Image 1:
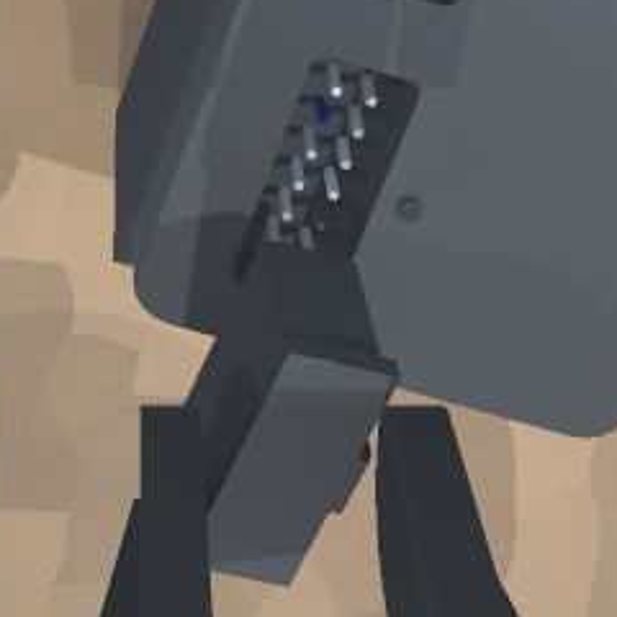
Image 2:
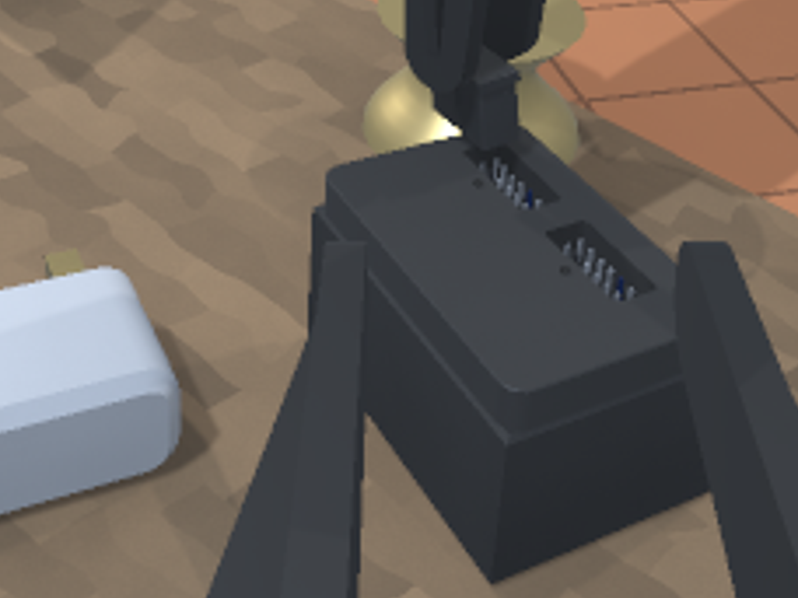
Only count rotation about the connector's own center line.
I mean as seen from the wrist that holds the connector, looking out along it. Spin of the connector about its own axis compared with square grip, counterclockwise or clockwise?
clockwise
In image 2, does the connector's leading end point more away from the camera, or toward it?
away
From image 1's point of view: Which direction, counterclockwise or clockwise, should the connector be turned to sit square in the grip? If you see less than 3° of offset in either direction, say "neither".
counterclockwise
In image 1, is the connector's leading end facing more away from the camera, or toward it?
away
